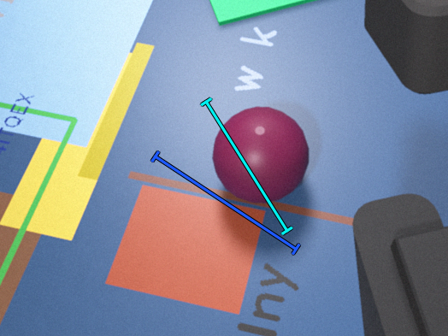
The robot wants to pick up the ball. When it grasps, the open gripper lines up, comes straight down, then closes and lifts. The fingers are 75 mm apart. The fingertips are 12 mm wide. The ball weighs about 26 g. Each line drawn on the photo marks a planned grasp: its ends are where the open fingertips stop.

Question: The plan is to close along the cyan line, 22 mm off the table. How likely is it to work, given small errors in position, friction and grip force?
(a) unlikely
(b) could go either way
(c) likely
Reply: c
